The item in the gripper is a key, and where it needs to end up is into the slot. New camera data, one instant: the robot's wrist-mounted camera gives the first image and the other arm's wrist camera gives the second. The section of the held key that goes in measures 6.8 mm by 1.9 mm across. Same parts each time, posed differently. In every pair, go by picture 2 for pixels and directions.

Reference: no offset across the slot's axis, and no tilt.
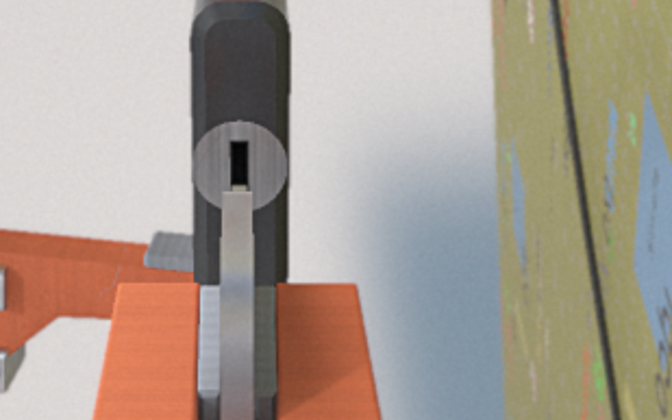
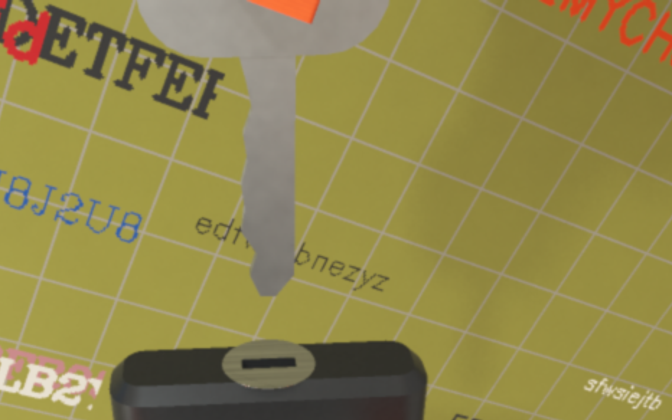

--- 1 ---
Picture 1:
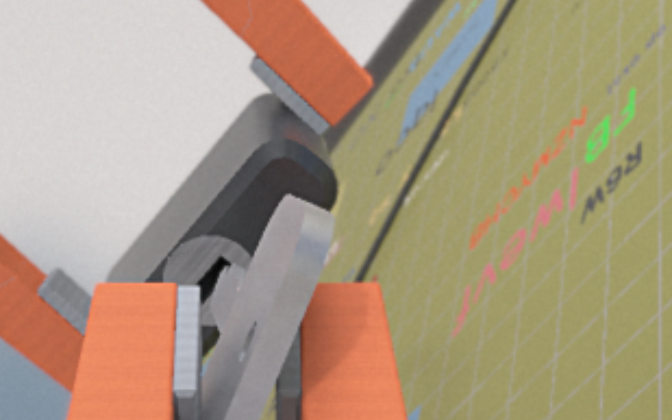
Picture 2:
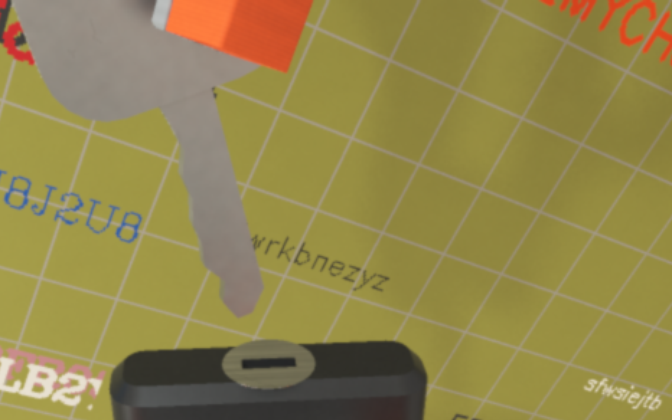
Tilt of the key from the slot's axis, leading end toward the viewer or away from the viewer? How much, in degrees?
Away, 6 deg

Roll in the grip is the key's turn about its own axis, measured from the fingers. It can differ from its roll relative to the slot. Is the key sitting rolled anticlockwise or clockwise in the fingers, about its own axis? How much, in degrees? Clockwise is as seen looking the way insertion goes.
Clockwise, 23 deg

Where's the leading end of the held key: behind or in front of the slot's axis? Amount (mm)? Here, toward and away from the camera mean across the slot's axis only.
0 mm

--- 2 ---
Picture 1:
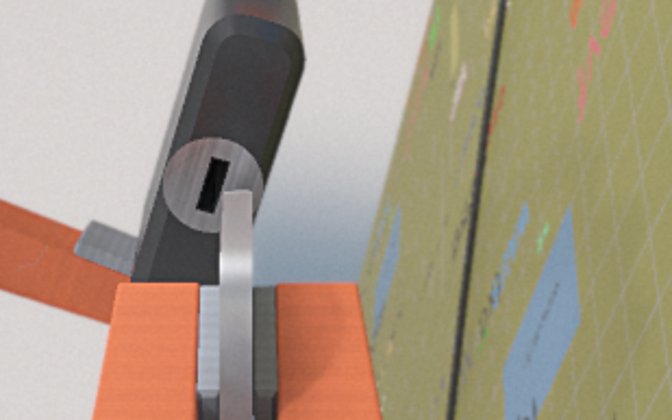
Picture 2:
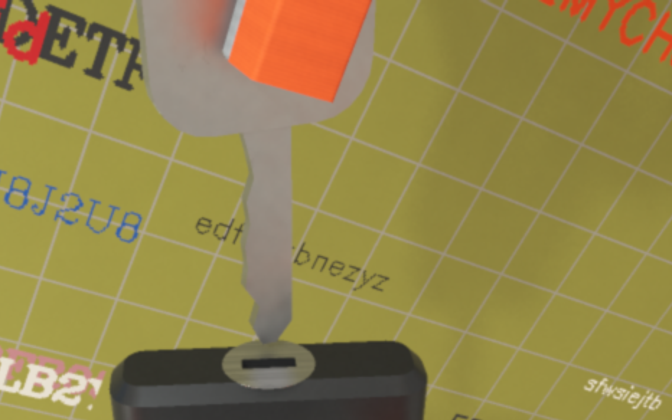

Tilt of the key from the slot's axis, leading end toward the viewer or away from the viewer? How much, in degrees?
0 deg

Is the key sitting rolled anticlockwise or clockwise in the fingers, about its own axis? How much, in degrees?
0 deg

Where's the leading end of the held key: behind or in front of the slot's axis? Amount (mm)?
Behind, 4 mm

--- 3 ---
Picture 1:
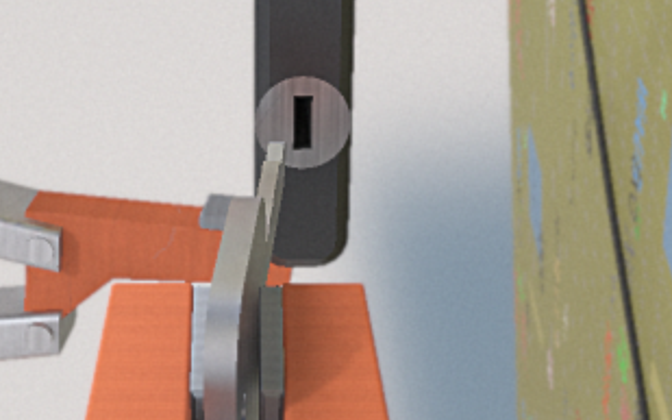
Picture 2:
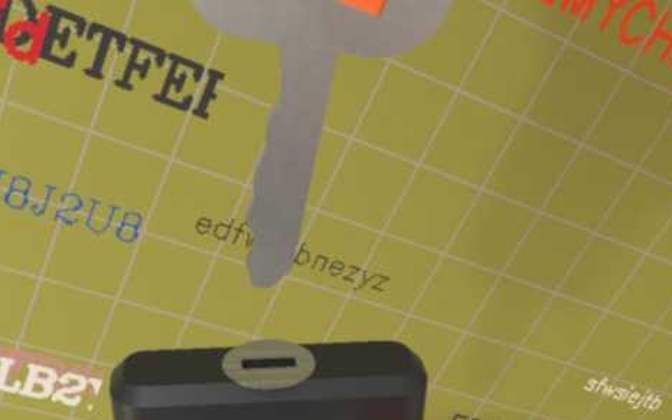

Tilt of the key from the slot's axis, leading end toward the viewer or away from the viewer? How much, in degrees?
Away, 6 deg

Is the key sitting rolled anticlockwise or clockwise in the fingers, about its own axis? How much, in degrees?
Anticlockwise, 1 deg

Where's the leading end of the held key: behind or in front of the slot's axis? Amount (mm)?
In front, 4 mm

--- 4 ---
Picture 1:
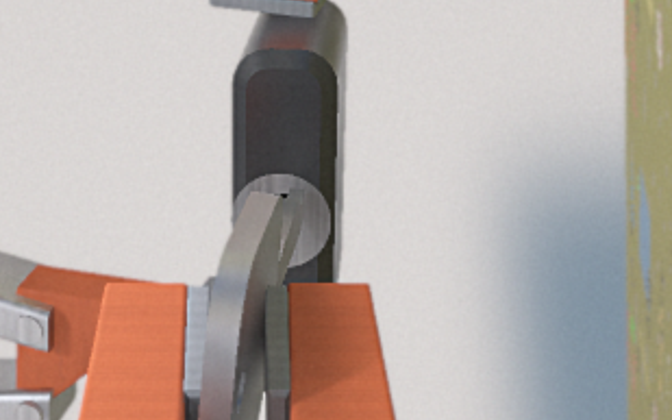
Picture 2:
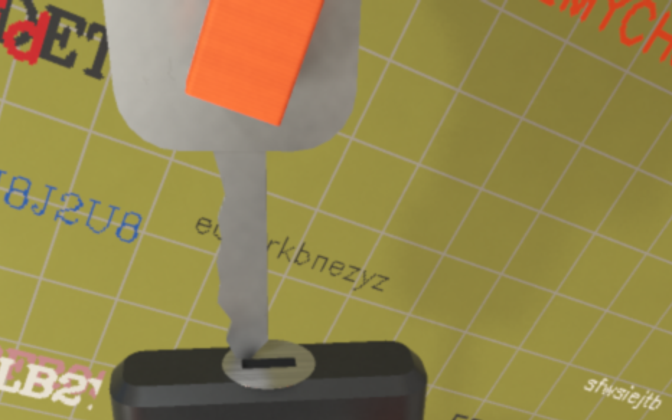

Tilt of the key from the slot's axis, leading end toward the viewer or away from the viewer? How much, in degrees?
Away, 3 deg

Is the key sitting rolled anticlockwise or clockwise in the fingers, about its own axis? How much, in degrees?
Clockwise, 5 deg

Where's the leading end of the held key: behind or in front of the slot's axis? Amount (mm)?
Behind, 2 mm
